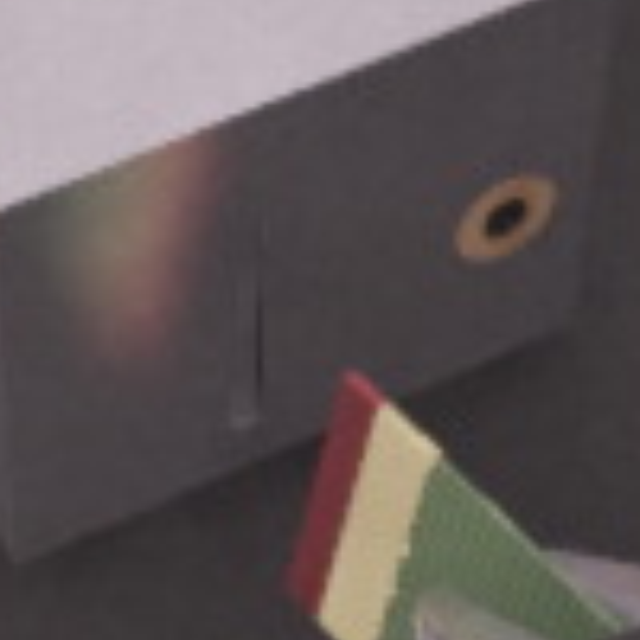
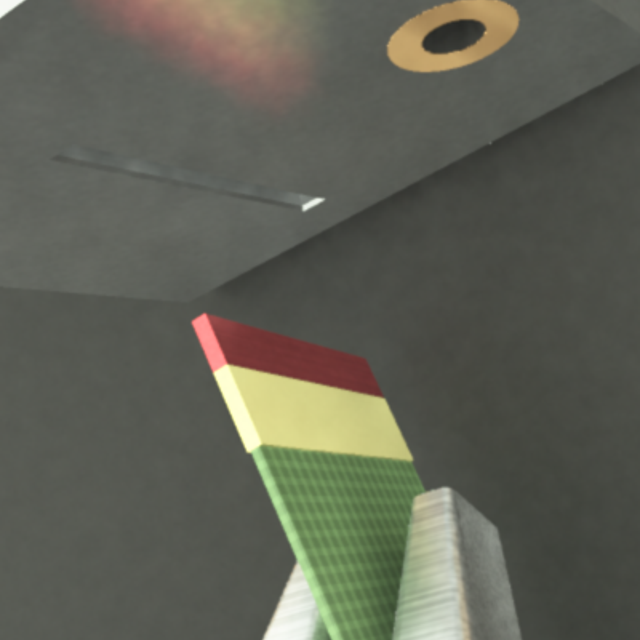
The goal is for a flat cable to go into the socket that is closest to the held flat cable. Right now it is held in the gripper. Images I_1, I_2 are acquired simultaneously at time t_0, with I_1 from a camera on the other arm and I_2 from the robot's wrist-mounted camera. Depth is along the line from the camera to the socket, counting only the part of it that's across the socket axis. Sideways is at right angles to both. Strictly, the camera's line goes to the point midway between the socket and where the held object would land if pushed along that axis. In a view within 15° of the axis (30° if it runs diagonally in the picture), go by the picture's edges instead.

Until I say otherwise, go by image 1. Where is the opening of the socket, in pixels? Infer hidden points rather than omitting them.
x=248, y=326
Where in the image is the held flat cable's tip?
x=319, y=482
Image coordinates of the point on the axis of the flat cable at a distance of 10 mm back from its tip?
x=403, y=564
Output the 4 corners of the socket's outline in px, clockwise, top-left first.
x=240, y=228, x=261, y=219, x=256, y=417, x=237, y=426
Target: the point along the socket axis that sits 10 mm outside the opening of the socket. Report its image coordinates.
x=312, y=415
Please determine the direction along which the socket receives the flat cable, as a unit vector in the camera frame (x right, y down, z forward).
[-0.50, -0.69, 0.53]
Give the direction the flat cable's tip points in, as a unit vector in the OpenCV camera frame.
[-0.64, -0.61, 0.46]
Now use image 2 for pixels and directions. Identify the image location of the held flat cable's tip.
x=289, y=342
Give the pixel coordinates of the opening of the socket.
x=203, y=182
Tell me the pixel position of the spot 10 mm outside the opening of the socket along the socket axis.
x=237, y=306
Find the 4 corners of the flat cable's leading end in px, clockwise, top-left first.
x=191, y=321, x=205, y=313, x=365, y=358, x=355, y=364
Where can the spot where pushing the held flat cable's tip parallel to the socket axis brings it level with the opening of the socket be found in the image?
x=249, y=195
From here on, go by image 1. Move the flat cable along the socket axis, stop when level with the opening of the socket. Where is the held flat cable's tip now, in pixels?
x=241, y=372
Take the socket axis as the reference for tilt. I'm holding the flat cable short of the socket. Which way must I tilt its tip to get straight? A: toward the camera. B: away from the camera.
B
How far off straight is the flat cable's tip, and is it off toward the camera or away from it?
4°, toward the camera
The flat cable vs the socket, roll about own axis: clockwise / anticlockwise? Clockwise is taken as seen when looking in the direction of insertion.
Clockwise
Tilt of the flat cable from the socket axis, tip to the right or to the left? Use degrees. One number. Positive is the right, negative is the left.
-9
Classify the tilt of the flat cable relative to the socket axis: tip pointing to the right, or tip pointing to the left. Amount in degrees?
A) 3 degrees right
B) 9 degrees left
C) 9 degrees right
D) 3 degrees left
B
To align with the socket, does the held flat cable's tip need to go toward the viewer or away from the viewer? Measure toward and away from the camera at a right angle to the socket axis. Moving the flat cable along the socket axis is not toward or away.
Toward
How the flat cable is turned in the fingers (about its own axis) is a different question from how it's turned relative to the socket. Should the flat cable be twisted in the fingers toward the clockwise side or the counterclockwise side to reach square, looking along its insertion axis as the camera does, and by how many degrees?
the counterclockwise side, 8 degrees
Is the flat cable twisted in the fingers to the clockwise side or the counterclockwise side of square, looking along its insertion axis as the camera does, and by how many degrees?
the clockwise side, 8 degrees
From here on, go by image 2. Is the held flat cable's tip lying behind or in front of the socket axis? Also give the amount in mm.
Behind, 4.5 mm
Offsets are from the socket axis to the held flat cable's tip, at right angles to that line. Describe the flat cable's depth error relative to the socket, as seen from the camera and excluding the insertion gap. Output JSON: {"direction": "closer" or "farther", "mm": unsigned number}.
{"direction": "farther", "mm": 4.5}
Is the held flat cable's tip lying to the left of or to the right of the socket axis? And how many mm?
Right, 3.0 mm
